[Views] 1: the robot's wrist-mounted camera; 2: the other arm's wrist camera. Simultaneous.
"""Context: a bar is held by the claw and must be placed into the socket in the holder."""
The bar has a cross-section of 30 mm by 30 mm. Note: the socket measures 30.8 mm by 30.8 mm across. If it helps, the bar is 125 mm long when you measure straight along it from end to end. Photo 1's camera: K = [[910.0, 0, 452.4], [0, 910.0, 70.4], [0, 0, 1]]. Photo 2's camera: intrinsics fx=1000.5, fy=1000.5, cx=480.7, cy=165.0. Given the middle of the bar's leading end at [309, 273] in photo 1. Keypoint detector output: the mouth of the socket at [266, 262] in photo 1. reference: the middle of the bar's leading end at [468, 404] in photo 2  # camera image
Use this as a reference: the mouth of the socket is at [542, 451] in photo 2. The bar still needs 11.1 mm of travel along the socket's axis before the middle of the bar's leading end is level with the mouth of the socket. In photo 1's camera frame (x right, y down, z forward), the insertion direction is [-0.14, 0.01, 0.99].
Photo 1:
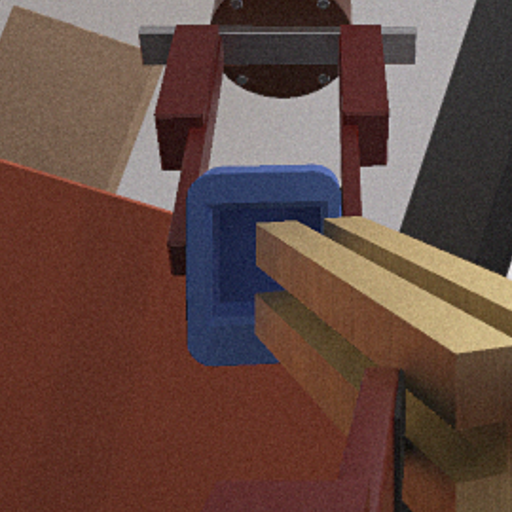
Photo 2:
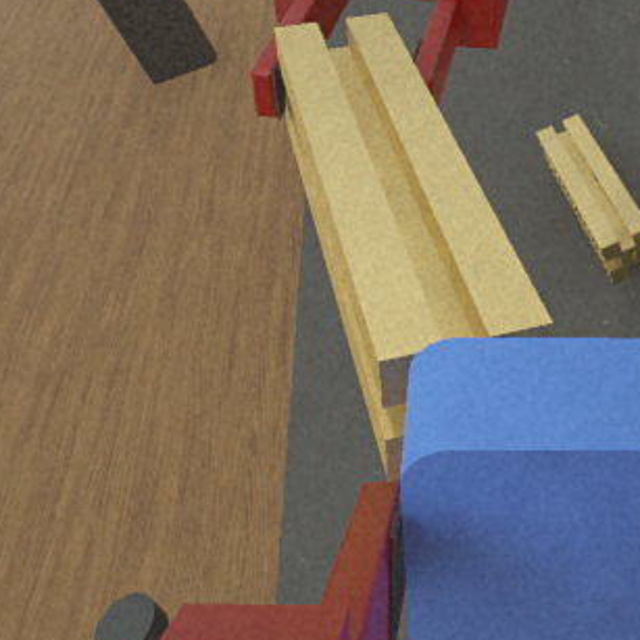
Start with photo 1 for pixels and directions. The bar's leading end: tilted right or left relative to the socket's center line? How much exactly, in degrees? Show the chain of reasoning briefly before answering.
Leading end at [309, 273]
50 mm back along its center line: [372, 318]
If it were straight, that would be at [305, 321]
The difference has a component of 66.9 px right
At about 4.49 px/mm, that's 66.9 / 4.49 = 14.9 mm
Its back end leans asin(14.9 / 50) = 17° that way, so its leading end points left
=> 17 deg left
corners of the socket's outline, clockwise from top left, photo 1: [211, 210], [320, 207], [321, 314], [212, 319]
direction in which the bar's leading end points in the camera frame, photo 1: [-0.43, 0.00, 0.90]
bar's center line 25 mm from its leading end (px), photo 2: [431, 310]
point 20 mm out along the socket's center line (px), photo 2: [536, 362]
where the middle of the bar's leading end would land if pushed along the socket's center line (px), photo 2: [467, 456]
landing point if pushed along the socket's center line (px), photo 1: [310, 265]
